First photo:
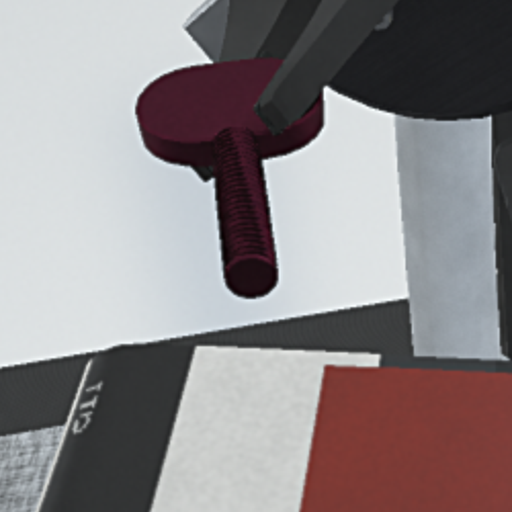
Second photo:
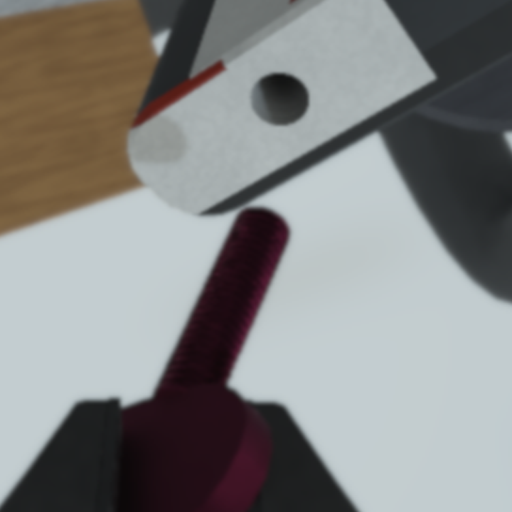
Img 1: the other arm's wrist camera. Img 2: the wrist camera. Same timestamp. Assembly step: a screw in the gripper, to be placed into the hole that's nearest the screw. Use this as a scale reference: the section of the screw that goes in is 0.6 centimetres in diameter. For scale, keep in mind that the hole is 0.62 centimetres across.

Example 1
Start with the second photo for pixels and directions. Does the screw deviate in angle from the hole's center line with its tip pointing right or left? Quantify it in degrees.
10° right
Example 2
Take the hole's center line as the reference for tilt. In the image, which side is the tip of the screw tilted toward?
Right
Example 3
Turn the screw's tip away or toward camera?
away
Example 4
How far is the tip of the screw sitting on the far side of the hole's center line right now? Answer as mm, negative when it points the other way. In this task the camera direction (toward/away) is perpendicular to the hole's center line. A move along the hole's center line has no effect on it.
7
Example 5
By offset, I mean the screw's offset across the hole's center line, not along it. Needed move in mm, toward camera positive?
7 mm
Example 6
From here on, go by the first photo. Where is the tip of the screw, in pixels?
[251, 278]
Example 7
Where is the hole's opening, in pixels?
[277, 407]
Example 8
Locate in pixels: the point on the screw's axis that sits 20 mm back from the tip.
[237, 164]
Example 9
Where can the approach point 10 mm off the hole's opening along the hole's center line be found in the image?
[291, 338]
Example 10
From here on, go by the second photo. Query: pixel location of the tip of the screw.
[263, 226]
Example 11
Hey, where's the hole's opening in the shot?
[279, 99]
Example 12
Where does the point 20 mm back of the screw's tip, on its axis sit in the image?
[194, 379]
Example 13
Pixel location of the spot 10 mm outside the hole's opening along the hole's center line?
[269, 150]
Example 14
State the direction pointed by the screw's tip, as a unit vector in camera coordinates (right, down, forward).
[0.35, -0.74, 0.57]
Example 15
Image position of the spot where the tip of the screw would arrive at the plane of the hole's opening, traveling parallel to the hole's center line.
[277, 156]
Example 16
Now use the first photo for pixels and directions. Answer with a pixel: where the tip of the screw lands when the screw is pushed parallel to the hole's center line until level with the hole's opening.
[229, 368]
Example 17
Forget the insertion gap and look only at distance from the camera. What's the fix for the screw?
Move it away from the camera.
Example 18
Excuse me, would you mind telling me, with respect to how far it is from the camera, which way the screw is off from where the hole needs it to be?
Too near the camera
